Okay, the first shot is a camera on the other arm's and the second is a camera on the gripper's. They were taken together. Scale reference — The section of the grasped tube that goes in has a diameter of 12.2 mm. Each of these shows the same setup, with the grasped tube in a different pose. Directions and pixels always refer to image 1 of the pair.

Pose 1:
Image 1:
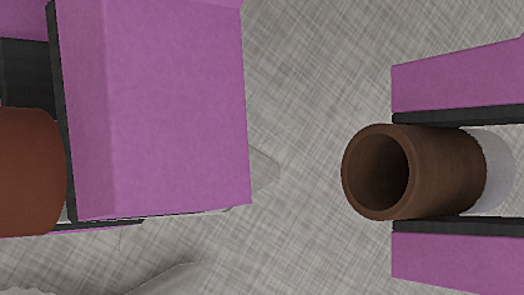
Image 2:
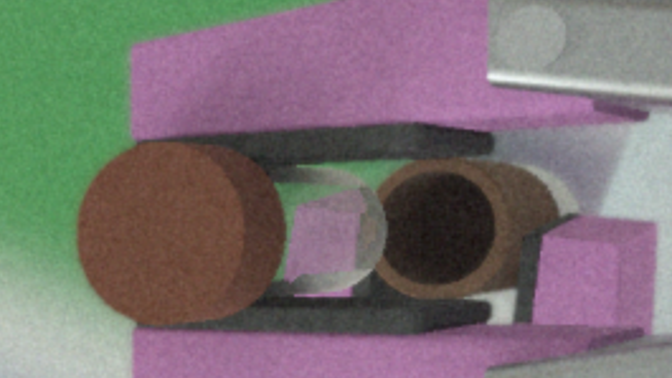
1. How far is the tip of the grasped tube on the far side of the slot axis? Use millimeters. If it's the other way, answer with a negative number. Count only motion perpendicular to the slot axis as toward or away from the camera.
0
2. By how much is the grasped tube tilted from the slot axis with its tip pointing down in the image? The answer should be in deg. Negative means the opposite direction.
0
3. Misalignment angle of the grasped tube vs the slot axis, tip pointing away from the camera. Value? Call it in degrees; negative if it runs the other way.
0

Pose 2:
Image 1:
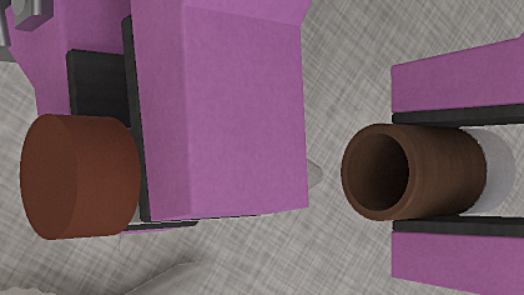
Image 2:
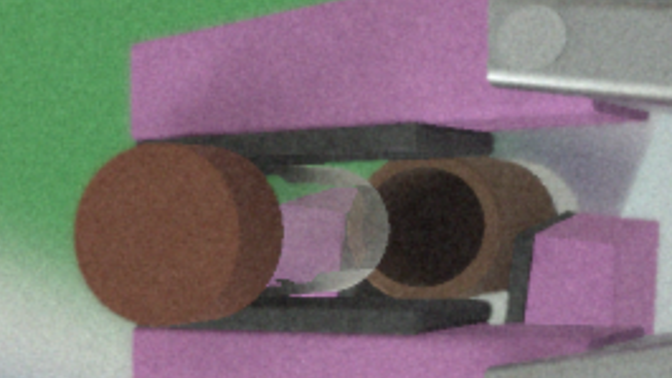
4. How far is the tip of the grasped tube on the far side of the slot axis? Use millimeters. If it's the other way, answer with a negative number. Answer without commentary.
0
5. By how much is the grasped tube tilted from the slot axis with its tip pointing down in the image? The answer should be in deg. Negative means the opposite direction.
0
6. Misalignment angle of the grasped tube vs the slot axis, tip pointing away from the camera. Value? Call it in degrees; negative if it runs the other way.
0

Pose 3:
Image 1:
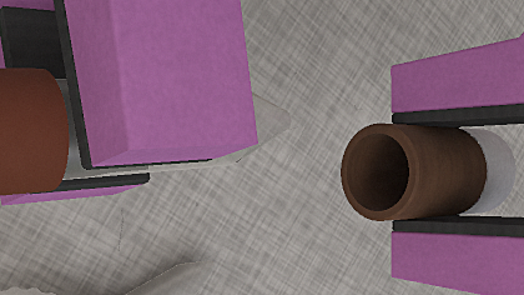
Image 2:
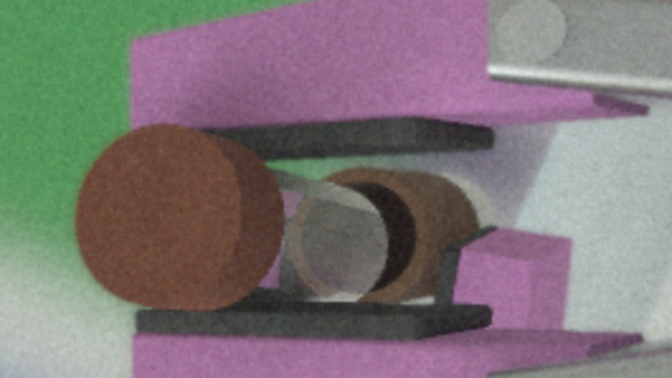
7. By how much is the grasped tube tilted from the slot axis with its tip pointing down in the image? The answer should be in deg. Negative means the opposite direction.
-4
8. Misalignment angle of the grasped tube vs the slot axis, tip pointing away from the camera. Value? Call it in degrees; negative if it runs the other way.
-4

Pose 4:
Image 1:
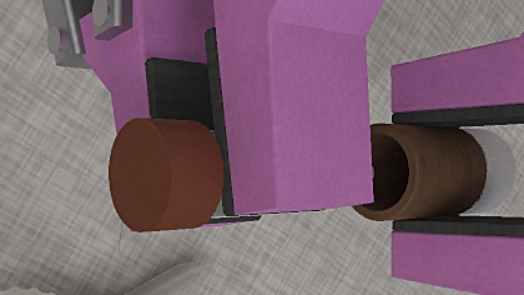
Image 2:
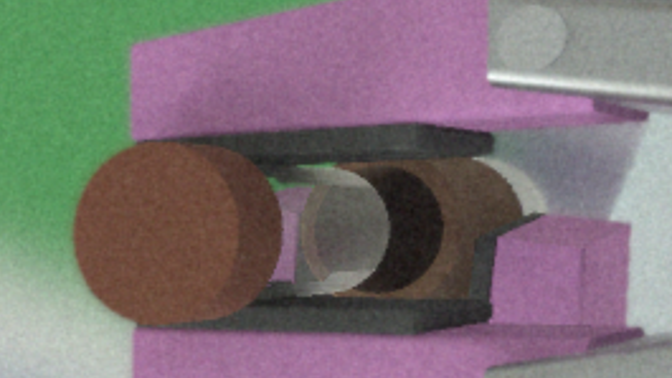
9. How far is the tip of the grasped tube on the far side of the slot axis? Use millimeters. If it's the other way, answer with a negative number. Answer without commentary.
0
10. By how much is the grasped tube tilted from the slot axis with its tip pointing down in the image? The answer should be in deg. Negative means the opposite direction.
0
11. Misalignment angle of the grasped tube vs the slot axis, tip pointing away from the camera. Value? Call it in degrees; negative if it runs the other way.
0

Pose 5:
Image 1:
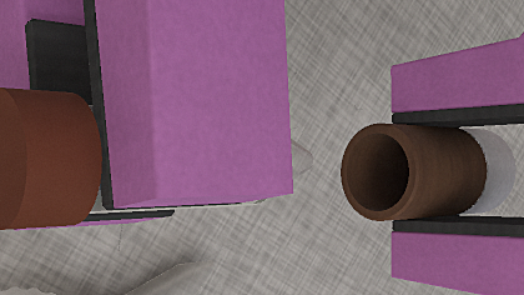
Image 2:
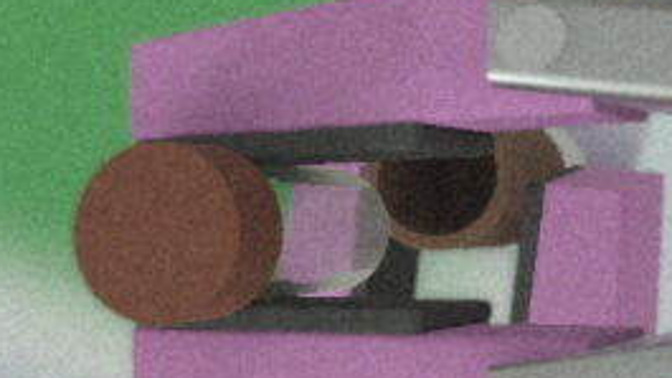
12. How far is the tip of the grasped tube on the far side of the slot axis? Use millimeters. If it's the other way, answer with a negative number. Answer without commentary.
-6
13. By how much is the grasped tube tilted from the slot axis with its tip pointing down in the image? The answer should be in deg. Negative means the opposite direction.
0
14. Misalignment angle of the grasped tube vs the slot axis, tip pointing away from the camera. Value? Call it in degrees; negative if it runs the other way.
0

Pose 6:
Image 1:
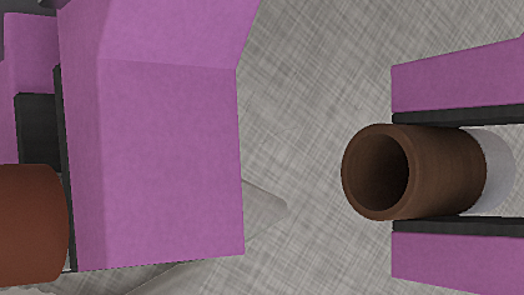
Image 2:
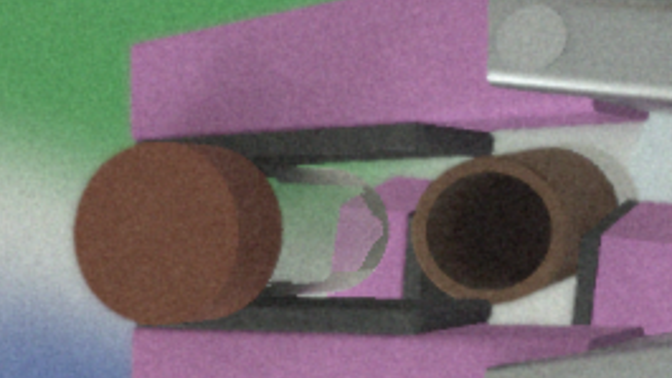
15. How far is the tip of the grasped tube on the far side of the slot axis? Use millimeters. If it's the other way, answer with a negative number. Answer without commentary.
2
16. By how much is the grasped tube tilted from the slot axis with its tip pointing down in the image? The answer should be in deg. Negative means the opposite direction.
0
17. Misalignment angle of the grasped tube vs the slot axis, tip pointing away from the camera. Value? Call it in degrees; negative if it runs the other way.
-5
